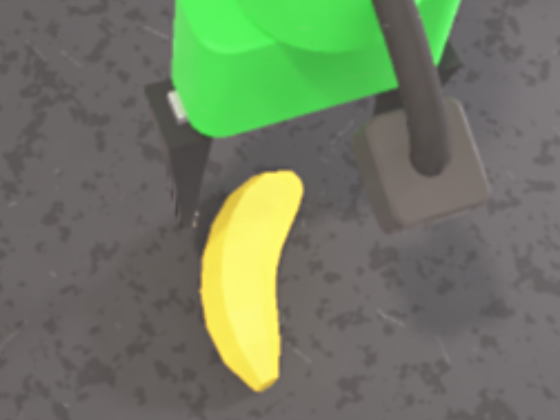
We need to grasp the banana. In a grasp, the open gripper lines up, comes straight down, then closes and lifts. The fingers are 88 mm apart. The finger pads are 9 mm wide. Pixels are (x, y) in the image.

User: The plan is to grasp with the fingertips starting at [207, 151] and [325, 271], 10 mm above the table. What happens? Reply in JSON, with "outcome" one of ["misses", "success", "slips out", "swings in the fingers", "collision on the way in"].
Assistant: {"outcome": "success"}
